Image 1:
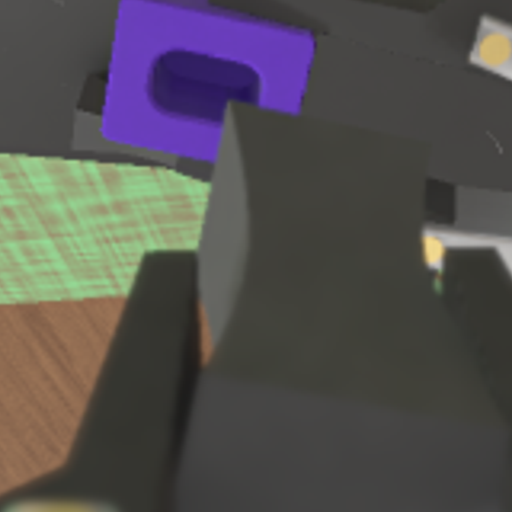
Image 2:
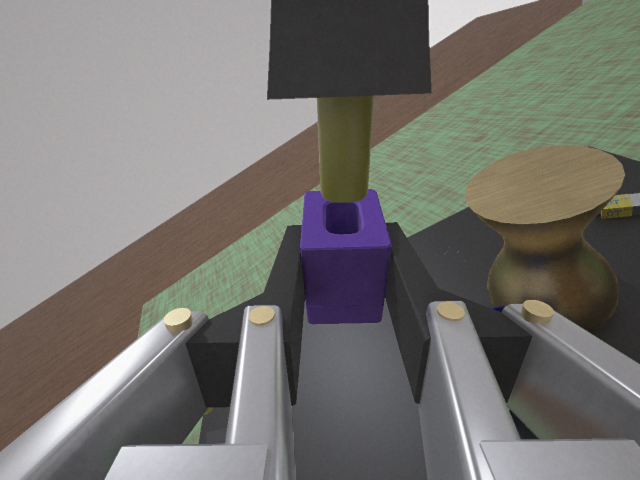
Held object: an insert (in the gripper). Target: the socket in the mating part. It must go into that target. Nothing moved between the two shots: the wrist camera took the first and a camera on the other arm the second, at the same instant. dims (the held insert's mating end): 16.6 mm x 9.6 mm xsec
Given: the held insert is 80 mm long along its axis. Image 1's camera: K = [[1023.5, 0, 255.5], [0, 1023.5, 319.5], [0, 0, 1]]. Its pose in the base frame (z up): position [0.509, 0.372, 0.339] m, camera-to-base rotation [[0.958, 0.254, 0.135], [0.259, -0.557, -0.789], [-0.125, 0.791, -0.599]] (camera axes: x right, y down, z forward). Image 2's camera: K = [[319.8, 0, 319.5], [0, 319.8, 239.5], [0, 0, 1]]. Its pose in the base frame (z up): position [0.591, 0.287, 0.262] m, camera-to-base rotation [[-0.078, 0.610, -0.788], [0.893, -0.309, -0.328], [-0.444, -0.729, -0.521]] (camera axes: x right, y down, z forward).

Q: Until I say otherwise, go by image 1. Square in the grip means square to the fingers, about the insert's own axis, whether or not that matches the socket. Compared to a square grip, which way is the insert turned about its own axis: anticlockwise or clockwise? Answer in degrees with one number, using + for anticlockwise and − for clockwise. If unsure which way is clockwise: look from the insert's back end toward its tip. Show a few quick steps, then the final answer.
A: Across its tip, its midline runs from (247, 142) to (356, 165)
Square in the fingers, that would run from (246, 155) to (357, 153)
So it's rolled about 13° clockwise
Final answer: -13
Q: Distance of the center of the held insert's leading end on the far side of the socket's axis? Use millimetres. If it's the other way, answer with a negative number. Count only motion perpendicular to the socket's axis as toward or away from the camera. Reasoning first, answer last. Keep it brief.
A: Image 1: tip at (302, 154), socket at (206, 89)
Image 2: tip at (342, 183), socket at (342, 214)
Let g be the gap along the axis, d the offset away from image 1's camera, and s the offset to the right in image 1
s ≈ 14.4 mm
In image 1 it looks 6.4 mm out along the axis: 0.29 g + 0.95 d - 0.15 s = 6.4
In image 2 it looks 6.7 mm out along the axis: 0.84 g - 0.13 d - 0.53 s = 6.7
Solving: g = 17.6 mm, d = 3.6 mm
Final answer: +3.6
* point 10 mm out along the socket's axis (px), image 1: (203, 109)
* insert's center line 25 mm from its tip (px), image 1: (308, 227)
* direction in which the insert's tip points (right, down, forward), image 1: [0.01, -0.49, 0.87]
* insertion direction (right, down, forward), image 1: [0.01, -0.49, 0.87]
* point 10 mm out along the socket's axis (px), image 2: (343, 183)
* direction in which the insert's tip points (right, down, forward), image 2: [0.04, 0.79, 0.61]
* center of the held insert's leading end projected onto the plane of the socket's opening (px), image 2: (342, 247)
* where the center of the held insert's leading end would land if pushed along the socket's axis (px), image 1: (298, 114)
